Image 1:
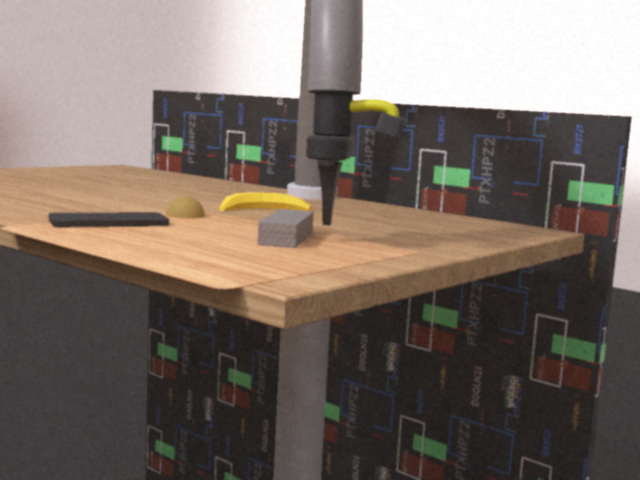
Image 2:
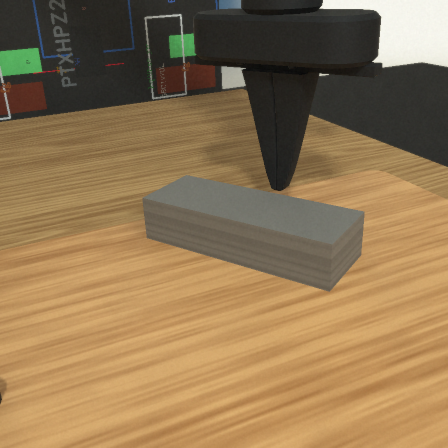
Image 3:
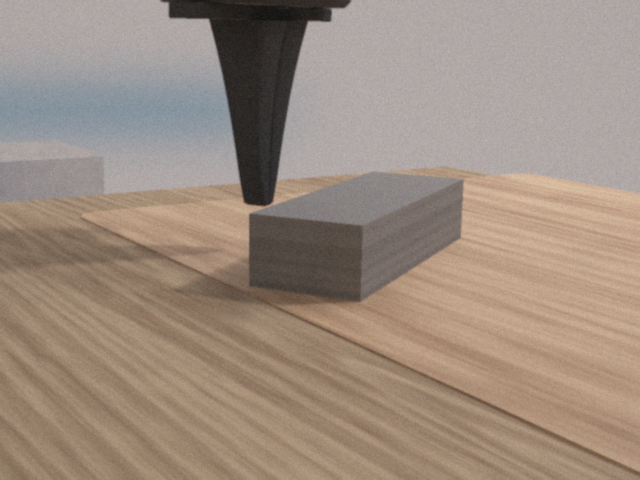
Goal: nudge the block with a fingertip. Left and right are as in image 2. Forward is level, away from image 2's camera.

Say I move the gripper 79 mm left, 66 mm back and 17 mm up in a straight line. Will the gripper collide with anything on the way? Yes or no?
Yes
